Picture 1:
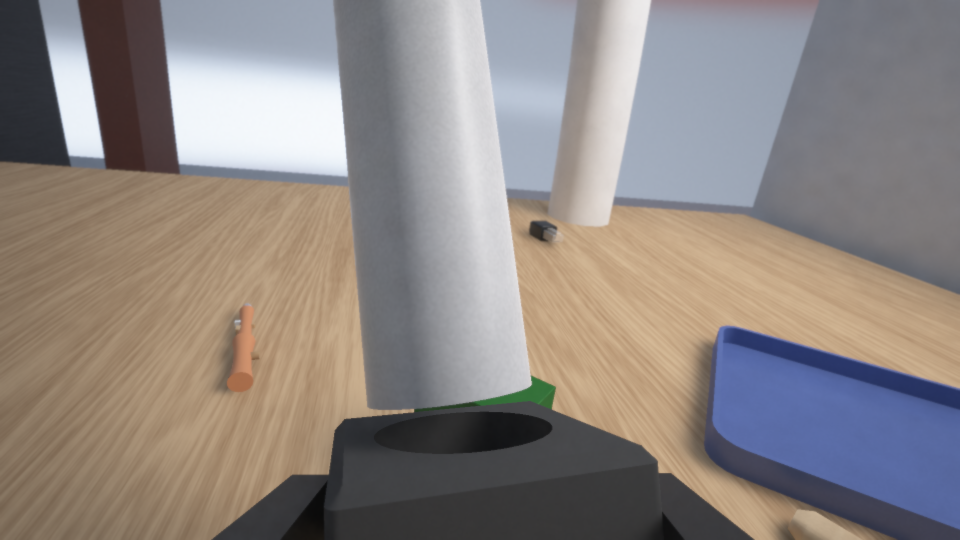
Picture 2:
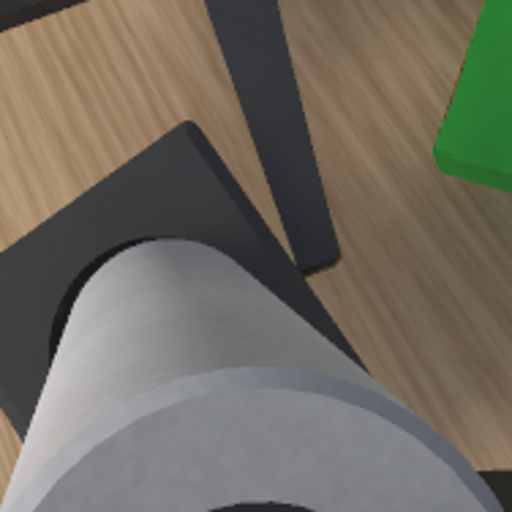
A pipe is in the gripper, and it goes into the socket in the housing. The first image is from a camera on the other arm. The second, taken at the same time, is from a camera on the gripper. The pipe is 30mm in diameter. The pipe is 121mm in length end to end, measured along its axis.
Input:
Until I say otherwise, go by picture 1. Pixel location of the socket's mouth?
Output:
(464, 428)

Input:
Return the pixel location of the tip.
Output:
(450, 393)

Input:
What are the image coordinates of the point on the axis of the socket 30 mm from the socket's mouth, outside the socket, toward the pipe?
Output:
(457, 267)

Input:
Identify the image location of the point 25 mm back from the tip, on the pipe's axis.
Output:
(436, 260)

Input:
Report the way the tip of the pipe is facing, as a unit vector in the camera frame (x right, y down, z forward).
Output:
[0.12, 0.98, -0.14]

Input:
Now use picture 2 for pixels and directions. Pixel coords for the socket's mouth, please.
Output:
(159, 350)

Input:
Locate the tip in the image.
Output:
(170, 348)

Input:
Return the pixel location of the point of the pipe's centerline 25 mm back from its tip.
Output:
(177, 377)

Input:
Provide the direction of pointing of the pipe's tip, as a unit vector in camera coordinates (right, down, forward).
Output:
[-0.09, 0.19, 0.98]

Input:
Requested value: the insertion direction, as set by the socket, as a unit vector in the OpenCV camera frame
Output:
[0.00, 0.19, 0.98]

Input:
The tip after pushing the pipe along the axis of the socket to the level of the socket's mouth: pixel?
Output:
(172, 342)

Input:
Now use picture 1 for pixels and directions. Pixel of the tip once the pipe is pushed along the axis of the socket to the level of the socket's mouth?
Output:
(451, 429)

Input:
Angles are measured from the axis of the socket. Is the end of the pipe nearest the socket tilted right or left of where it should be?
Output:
right

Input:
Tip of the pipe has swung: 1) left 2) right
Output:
2

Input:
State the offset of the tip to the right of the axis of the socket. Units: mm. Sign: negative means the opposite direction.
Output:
-2.2

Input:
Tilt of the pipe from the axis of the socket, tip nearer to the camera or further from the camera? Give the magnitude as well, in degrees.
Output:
1.8° nearer

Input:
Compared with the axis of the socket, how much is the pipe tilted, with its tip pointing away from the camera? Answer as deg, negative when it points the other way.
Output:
-1.8

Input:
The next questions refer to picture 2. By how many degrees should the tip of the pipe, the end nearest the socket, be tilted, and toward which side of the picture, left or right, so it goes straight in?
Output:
4.7° to the right
